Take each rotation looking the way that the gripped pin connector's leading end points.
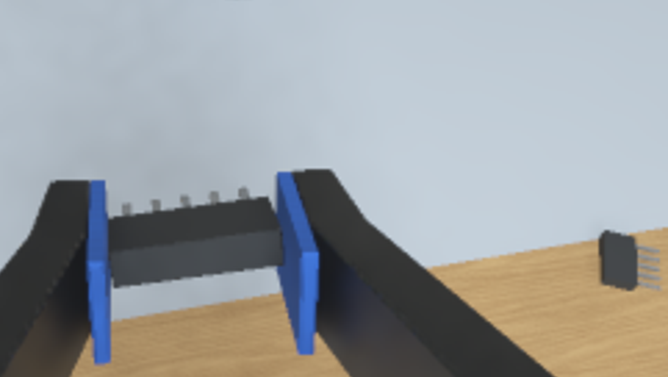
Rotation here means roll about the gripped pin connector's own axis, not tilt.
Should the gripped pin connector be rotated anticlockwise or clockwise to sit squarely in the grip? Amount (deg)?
5° clockwise
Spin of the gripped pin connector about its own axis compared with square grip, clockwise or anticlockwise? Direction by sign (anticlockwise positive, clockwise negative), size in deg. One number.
5
